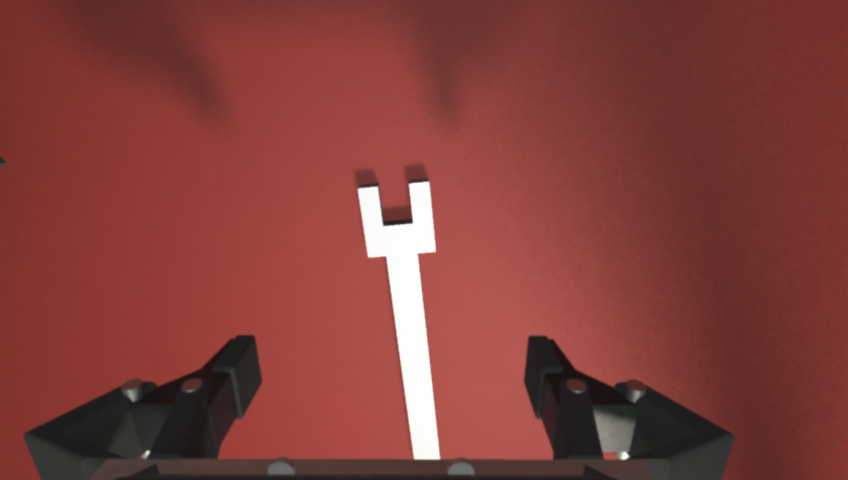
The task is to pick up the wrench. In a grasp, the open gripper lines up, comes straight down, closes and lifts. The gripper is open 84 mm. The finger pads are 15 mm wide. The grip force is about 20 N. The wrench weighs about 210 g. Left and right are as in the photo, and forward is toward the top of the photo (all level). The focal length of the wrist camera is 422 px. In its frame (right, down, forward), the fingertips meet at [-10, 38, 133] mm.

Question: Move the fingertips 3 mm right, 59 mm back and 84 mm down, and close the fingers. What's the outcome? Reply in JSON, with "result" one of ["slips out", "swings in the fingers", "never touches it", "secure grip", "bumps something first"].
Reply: {"result": "secure grip"}

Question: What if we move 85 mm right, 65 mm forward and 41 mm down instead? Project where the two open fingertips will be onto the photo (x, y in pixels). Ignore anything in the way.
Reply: [516, 134] and [754, 135]

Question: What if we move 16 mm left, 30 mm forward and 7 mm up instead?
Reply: [176, 282] and [481, 283]

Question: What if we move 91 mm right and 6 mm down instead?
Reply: [543, 347] and [797, 347]

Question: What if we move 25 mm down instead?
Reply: [283, 317] and [509, 318]
